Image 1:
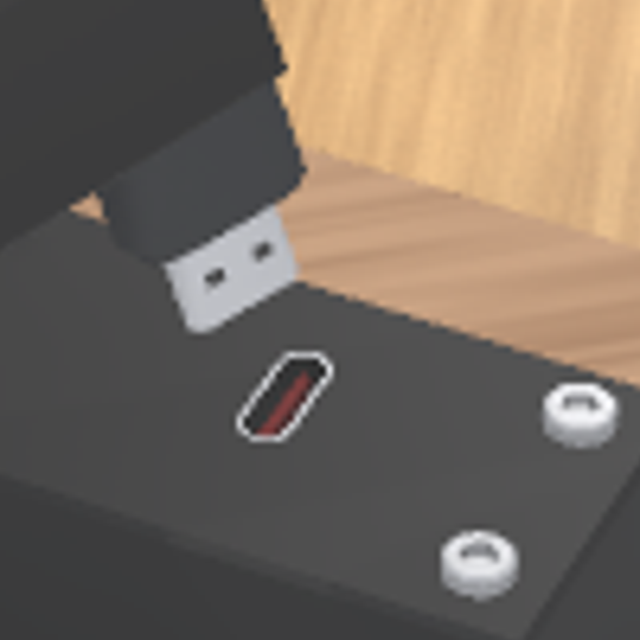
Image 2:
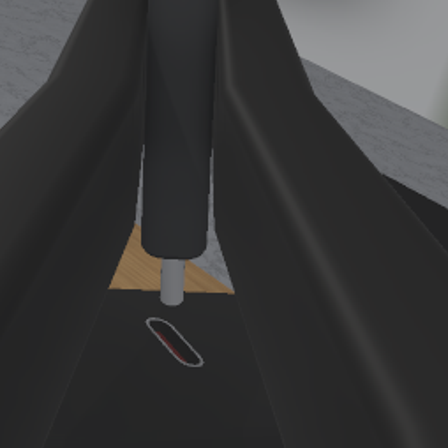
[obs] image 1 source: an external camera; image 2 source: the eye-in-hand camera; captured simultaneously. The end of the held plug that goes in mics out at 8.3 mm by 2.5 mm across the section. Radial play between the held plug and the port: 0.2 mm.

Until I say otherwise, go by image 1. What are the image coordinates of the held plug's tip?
(244,301)
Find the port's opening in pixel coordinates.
(285,396)
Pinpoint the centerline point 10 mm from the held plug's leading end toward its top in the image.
(198,172)
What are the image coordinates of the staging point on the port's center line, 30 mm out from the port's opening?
(293,30)
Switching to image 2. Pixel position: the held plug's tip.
(172,284)
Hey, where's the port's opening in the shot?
(174,341)
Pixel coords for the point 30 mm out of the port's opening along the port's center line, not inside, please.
(261,92)
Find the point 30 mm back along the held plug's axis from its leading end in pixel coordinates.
(182,29)
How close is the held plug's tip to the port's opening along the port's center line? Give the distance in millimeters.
6.9 mm
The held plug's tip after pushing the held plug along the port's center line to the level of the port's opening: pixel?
(152,341)
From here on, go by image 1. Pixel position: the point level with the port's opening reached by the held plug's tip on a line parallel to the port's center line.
(242,382)
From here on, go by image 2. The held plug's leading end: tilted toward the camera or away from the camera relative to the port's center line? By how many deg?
away, 13 degrees
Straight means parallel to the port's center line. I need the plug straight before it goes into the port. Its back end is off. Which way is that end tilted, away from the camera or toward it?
Toward the camera.
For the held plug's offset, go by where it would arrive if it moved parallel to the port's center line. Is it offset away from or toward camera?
Toward
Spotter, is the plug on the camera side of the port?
Yes
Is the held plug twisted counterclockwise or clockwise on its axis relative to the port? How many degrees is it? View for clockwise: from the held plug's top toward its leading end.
clockwise, 32 degrees
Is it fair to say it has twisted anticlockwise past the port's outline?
No
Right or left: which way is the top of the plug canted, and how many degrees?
Left, 15 degrees
